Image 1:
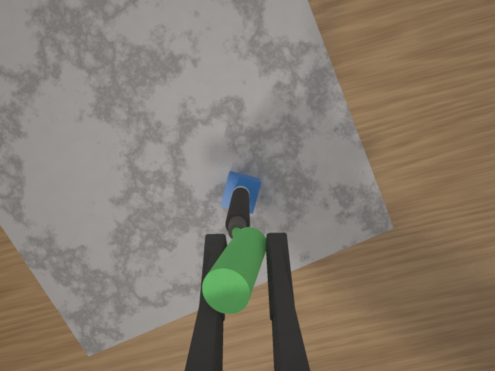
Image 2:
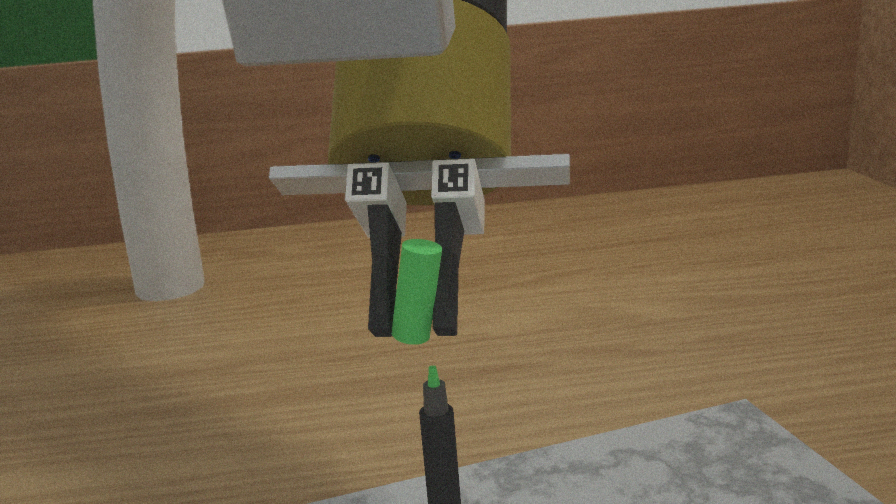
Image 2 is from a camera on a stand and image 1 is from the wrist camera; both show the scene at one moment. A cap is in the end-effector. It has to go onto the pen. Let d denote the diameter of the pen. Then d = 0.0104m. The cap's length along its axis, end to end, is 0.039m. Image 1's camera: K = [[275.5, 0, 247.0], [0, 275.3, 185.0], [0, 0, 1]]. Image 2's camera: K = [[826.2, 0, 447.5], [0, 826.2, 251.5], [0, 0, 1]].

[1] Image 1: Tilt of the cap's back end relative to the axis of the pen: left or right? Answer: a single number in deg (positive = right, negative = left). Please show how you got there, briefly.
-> Leading end at (250, 243)
30 mm back along its center line: (233, 277)
If it were straight, that would be at (251, 278)
The difference has a component of 18.1 px left
At about 2.92 px/mm, that's 18.1 / 2.92 = 6.2 mm
Its back end leans asin(6.2 / 30) = 12° that way, so its leading end points right
Answer: -12

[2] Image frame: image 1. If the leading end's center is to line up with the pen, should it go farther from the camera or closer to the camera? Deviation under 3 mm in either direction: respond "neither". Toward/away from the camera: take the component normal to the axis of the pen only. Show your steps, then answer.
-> Image 1: leading end at (250, 243), pen at (236, 238)
Image 2: leading end at (410, 335), pen at (432, 367)
Let g be the gap along the axis, d the offset away from image 1's camera, and s the offset to the right in image 1
s ≈ 6.8 mm
In image 1 it looks 1.7 mm out along the axis: 0.38 g + 0.92 d - 0.06 s = 1.7
In image 2 it looks 13.3 mm out along the axis: 0.89 g + 0.45 d + 0.11 s = 13.3
Solving: g = 16.4 mm, d = -4.5 mm
Answer: farther
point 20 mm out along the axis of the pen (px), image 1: (234, 255)
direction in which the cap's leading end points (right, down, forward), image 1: [0.21, -0.19, 0.96]
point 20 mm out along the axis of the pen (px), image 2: (428, 322)
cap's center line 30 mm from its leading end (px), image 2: (419, 267)
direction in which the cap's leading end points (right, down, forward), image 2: [-0.13, 0.92, 0.37]
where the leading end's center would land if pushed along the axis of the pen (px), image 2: (414, 371)
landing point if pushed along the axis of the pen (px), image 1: (249, 230)
